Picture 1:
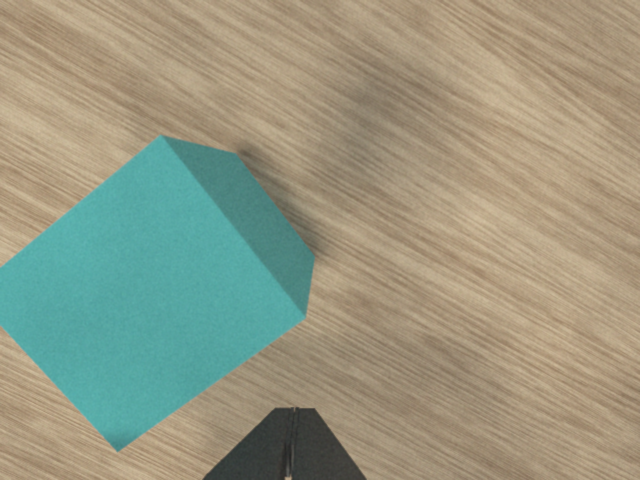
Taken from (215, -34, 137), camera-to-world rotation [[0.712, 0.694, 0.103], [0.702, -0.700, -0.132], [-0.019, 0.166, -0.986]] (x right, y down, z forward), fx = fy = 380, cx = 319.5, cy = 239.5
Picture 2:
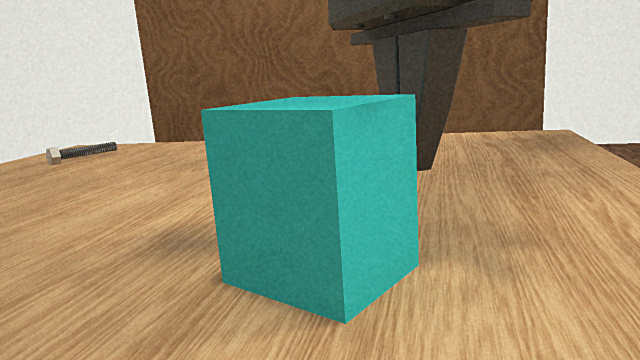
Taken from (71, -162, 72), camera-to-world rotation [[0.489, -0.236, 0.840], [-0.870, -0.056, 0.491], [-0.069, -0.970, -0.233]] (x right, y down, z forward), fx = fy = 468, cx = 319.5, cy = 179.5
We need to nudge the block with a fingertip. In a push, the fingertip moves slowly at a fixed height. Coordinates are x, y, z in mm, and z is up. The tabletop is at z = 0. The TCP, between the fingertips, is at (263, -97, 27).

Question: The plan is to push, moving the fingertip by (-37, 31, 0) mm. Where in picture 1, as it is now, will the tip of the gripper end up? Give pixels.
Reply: (278, 275)

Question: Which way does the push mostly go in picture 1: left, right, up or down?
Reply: up

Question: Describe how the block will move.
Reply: It slides, and turns counterclockwise by about 10° (seen from above).
